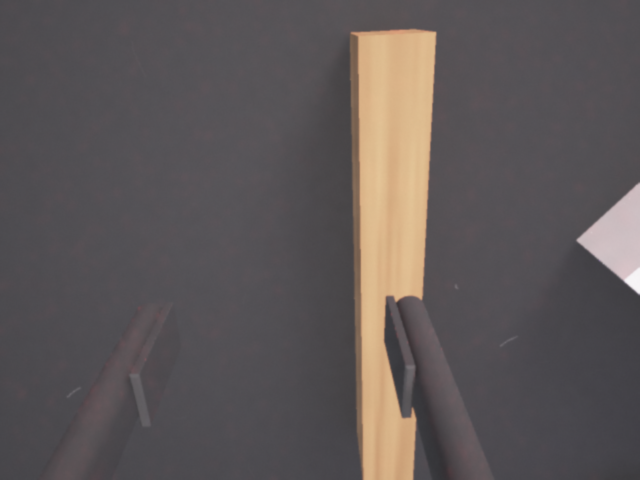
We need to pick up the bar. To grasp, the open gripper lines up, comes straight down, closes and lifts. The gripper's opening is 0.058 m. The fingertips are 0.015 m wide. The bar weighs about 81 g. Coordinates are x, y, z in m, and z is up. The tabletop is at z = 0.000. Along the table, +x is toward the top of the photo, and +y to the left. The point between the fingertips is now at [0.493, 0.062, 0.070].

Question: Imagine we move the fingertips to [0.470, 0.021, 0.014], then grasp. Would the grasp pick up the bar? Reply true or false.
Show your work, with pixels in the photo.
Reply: Open fingertips: [320, 291] and [462, 287]
Their height above the table: 0.014 m
Way in: clear.
The fingers overlap it by 0.017 m from their tips.
Width at the pads: 0.022 m
Once gripped, the pads press on it head-on.
Weight: about 81 g
Center of mass: [385, 288], 0.001 m horizontally from the middle of where it's gripped
The pads can hold that.
Answer: true
